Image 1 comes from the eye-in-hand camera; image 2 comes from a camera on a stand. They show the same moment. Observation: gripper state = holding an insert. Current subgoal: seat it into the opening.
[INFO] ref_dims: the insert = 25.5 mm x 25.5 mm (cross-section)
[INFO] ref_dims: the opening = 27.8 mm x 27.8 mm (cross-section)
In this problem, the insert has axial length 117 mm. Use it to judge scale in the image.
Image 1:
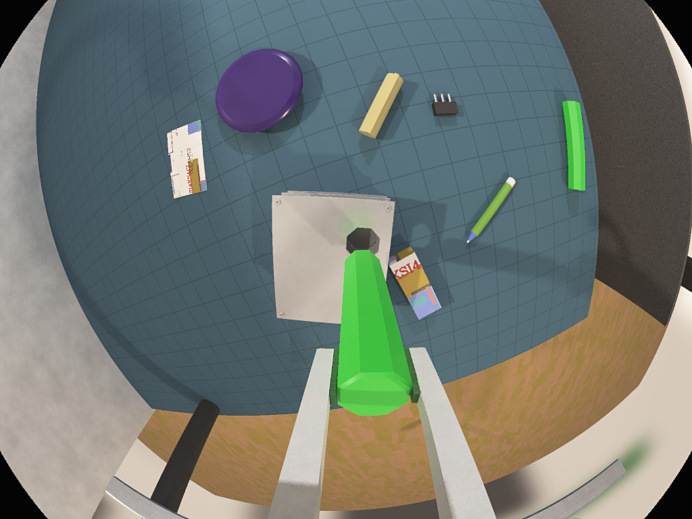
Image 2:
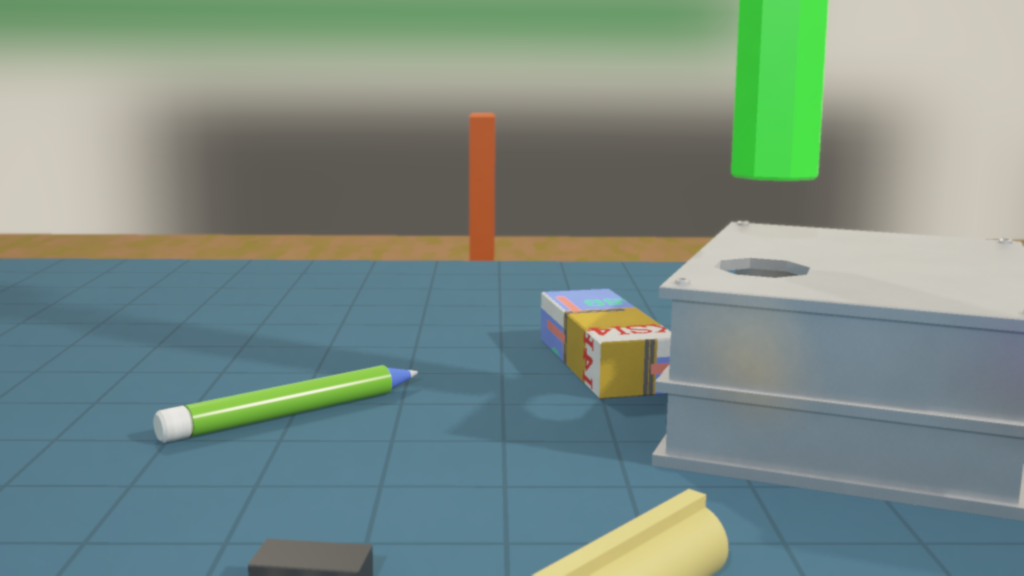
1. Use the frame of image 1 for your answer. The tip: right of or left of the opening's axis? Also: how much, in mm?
left, 2 mm
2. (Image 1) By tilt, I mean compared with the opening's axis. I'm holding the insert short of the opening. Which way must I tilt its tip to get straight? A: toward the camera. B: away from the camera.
B
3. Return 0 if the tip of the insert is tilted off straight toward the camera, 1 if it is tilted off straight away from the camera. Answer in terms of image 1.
0
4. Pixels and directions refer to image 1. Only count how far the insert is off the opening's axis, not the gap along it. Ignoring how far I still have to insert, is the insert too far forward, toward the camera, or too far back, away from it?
It's too far back.
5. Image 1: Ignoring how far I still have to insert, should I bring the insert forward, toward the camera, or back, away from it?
I should bring it forward.
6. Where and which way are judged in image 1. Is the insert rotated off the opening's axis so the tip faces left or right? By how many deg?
0°
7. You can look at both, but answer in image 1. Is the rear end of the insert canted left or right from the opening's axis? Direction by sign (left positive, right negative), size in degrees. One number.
0
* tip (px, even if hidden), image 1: [362, 265]
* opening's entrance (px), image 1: [362, 244]
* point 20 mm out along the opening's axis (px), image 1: [363, 251]
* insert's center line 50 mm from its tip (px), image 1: [365, 300]
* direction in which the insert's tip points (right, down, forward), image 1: [0.02, -0.37, 0.93]
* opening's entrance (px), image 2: [762, 267]
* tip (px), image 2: [774, 176]
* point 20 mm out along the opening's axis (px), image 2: [766, 202]
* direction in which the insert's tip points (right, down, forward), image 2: [-0.01, 0.98, 0.19]
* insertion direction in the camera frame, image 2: [-0.01, 0.97, 0.23]
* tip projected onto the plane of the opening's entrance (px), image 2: [769, 262]
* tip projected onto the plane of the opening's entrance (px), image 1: [361, 254]
